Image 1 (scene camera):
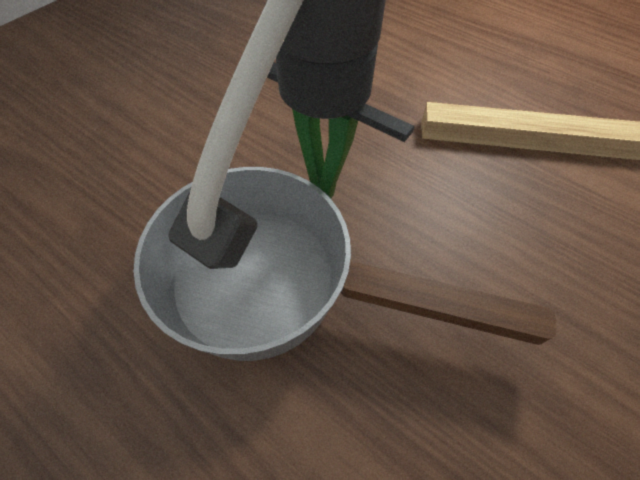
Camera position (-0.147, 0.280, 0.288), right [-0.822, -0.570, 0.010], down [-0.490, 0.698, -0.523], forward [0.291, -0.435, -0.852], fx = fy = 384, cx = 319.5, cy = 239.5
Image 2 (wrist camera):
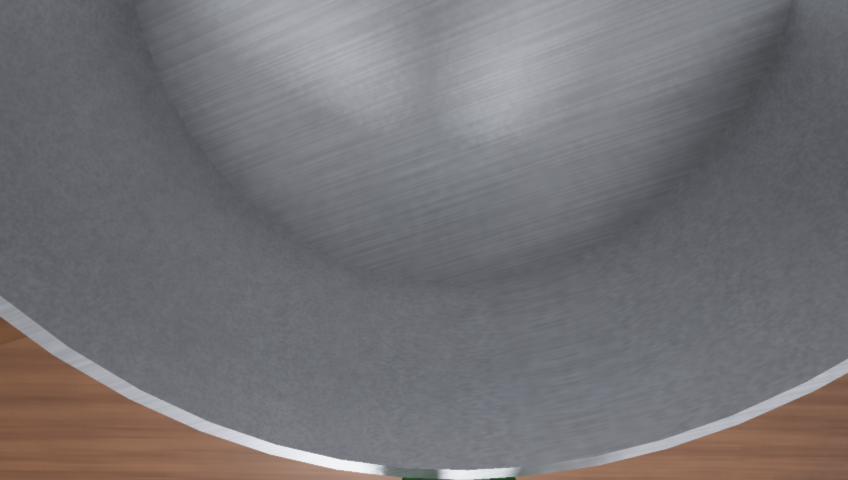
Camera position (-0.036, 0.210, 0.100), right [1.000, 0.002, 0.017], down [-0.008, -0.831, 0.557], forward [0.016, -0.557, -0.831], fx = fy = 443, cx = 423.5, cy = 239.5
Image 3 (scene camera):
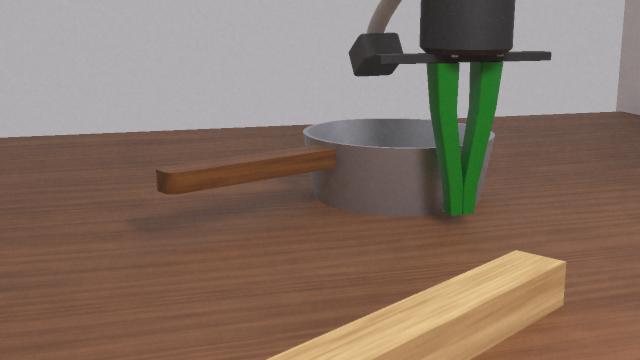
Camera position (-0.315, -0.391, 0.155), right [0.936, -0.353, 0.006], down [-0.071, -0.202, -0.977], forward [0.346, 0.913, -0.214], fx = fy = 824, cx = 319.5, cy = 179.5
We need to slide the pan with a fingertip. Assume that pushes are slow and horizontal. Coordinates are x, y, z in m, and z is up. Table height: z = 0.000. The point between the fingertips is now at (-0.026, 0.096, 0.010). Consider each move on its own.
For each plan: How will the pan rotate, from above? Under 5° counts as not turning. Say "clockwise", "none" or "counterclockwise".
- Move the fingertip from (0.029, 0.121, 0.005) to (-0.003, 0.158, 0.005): none
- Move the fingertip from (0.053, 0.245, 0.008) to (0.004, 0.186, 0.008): clockwise
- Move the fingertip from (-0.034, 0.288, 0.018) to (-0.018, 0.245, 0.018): clockwise
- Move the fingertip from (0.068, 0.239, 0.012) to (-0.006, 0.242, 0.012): counterclockwise
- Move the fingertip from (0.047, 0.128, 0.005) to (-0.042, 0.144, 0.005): clockwise
